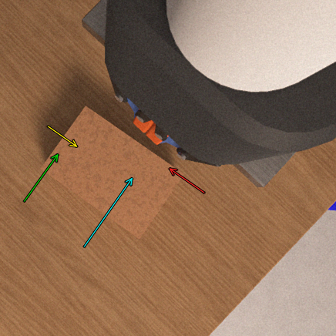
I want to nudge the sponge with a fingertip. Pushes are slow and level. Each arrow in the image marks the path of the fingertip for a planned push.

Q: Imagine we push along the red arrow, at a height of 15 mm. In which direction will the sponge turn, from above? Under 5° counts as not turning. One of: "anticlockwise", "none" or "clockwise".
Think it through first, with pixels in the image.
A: The push goes from [204, 192] to [170, 168].
In the image, it goes mostly left.
The center of mass is at [111, 172].
The push's line passes above the center of mass.
Pushing left, above the center of mass, turns it counterclockwise.
Answer: anticlockwise
